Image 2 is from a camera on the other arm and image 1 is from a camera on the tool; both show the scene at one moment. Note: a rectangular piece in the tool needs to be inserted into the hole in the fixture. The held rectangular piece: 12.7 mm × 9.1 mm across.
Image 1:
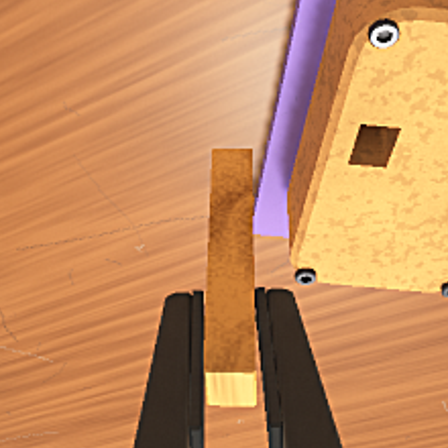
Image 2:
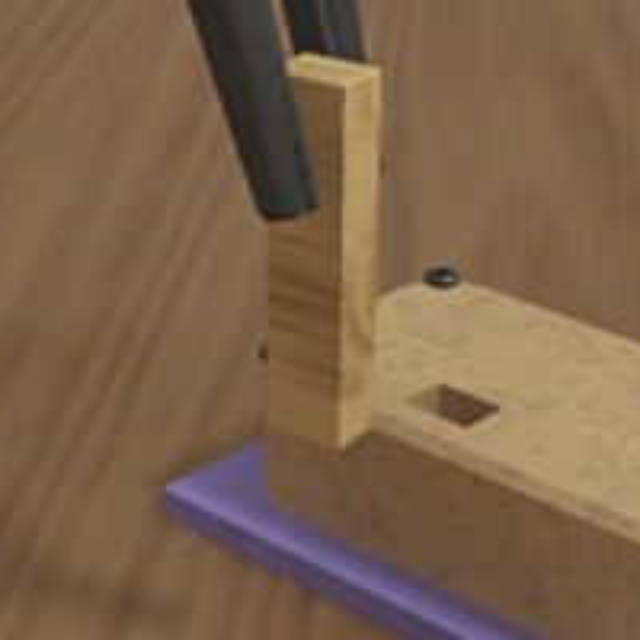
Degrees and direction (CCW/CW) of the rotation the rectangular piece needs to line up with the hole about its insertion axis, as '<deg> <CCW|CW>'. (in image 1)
9 CW
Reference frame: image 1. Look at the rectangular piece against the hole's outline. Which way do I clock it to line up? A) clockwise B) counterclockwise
A
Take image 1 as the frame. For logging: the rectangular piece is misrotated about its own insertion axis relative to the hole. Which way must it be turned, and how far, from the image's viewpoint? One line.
clockwise 9 degrees
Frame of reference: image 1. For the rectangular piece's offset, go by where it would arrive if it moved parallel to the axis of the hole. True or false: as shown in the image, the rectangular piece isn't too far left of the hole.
False
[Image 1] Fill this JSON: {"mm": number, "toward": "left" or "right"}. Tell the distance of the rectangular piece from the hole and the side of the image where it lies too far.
{"mm": 33, "toward": "left"}
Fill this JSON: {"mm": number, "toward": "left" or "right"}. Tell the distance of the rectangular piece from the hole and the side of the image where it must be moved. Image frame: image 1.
{"mm": 33, "toward": "right"}
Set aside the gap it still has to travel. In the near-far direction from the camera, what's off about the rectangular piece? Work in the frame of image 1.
It's too near the camera.
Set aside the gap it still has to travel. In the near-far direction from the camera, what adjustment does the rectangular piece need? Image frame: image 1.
Move it farther from the camera.
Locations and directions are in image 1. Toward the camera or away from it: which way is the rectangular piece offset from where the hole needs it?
Toward
